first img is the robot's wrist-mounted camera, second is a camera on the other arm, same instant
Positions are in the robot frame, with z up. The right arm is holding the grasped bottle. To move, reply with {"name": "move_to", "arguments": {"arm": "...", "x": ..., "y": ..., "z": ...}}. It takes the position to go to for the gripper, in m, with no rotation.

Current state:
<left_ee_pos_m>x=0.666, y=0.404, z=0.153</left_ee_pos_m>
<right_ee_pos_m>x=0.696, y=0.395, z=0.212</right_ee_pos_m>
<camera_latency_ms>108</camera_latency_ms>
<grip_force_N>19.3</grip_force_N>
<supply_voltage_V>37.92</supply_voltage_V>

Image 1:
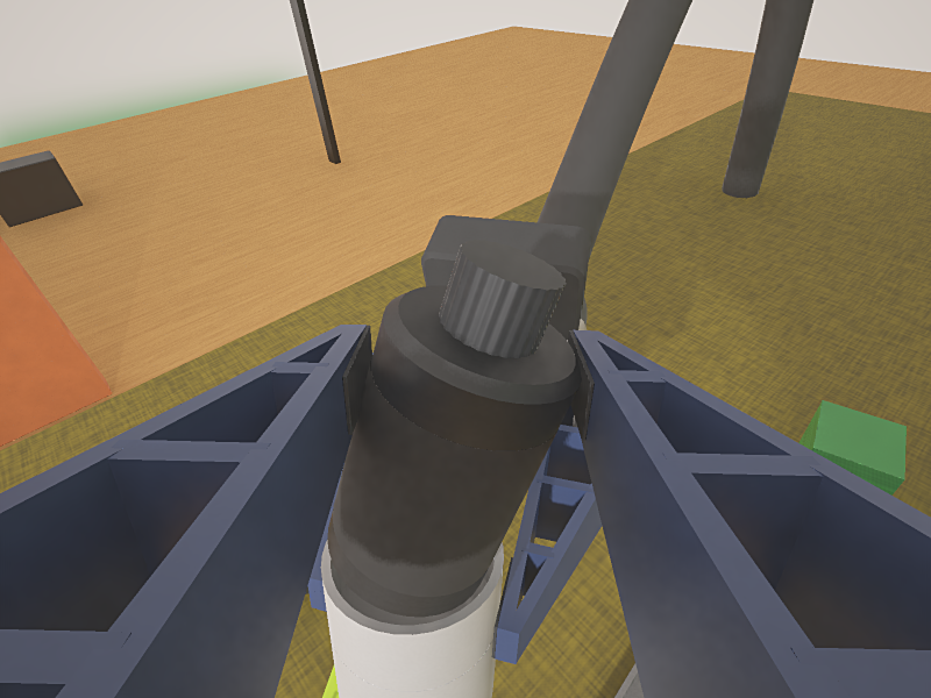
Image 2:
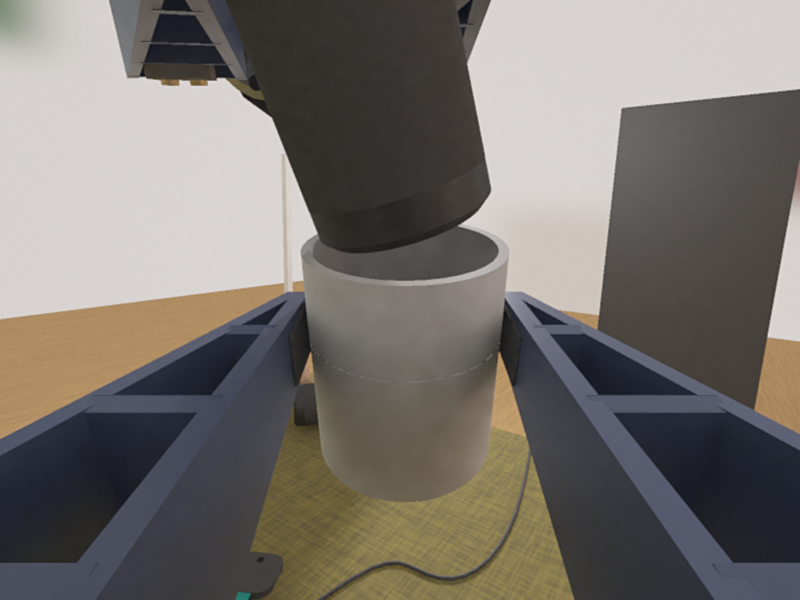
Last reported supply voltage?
37.92 V

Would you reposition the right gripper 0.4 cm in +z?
{"name": "move_to", "arguments": {"arm": "right", "x": 0.696, "y": 0.395, "z": 0.216}}
